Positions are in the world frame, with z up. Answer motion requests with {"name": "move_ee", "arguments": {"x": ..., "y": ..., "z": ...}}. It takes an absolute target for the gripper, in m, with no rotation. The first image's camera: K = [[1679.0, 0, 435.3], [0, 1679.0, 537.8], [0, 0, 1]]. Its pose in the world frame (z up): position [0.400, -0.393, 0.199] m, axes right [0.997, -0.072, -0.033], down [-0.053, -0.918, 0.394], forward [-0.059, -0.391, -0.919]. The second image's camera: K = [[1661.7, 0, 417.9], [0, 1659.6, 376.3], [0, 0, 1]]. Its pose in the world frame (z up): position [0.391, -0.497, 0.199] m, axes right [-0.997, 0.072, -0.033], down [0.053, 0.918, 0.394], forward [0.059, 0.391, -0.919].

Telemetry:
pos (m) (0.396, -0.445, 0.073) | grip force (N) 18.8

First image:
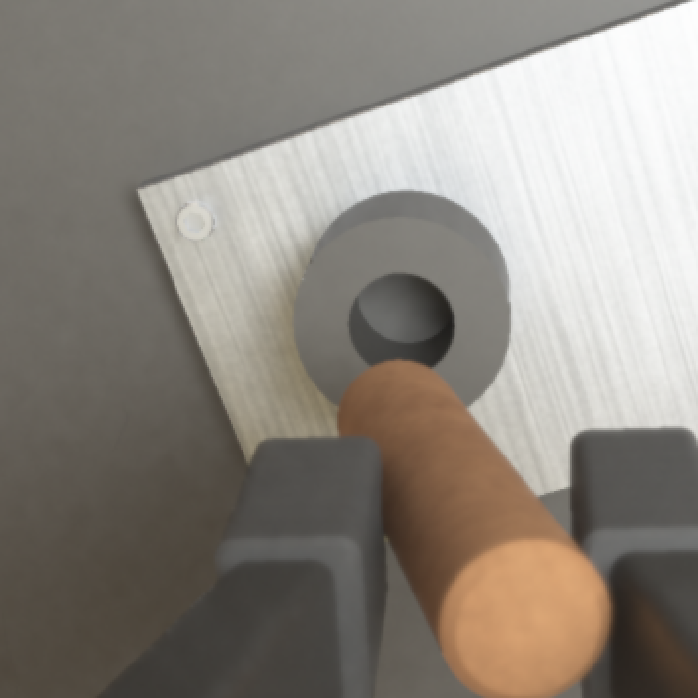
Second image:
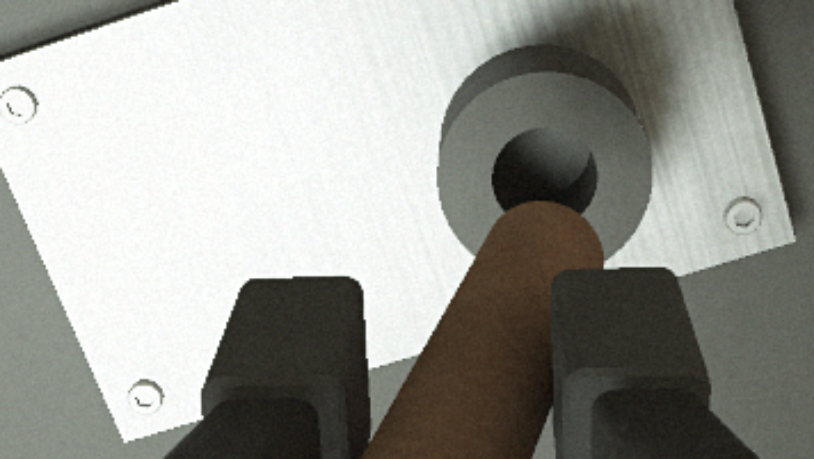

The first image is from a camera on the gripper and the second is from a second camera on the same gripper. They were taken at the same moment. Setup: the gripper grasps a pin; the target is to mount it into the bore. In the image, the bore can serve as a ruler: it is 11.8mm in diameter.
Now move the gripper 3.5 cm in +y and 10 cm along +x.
{"name": "move_ee", "arguments": {"x": 0.496, "y": -0.410, "z": 0.073}}
